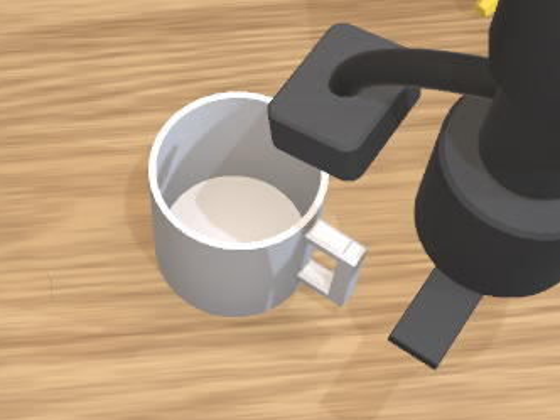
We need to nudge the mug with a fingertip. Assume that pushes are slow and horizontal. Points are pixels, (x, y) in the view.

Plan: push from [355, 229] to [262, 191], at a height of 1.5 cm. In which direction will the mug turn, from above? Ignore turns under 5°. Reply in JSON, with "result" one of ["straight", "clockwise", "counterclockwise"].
{"result": "counterclockwise"}
